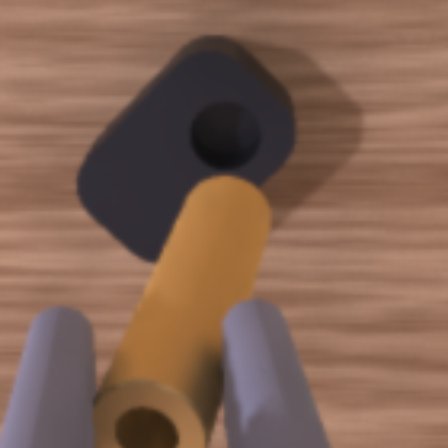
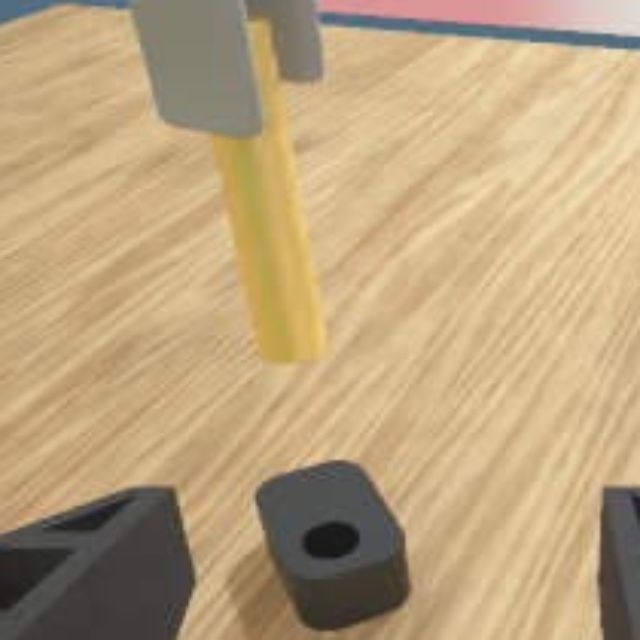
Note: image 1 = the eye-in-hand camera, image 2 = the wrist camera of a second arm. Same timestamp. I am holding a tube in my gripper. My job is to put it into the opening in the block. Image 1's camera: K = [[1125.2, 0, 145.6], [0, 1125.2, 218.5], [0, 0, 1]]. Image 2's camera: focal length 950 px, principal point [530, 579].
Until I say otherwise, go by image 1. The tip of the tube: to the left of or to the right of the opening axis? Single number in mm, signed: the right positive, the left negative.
+2.5
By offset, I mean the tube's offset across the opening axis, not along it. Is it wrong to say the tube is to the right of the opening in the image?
No
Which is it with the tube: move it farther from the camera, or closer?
Move it farther from the camera, 2.1 mm.
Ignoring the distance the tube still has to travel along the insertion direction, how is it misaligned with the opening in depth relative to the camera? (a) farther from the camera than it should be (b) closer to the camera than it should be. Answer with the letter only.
b
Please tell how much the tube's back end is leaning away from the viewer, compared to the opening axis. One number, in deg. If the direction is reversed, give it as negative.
+6
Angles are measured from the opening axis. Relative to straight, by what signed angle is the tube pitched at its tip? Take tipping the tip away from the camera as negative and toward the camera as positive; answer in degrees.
+6°
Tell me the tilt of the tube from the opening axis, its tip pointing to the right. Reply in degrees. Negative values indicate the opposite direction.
+6
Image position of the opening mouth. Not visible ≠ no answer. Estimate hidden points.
[225, 136]
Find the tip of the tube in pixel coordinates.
[227, 217]
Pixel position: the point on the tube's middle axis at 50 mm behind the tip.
[175, 358]
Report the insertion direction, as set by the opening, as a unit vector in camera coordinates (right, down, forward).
[0.10, -0.33, 0.94]
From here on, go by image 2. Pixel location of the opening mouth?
[331, 540]
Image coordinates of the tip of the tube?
[293, 350]
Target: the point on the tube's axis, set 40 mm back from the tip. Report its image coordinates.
[258, 173]
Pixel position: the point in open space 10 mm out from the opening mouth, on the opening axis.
[325, 513]
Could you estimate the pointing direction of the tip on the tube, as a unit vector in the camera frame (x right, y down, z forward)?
[0.05, 0.82, 0.57]
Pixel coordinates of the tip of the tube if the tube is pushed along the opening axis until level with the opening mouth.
[332, 547]
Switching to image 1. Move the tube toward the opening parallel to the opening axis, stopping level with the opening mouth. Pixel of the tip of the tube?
[236, 128]
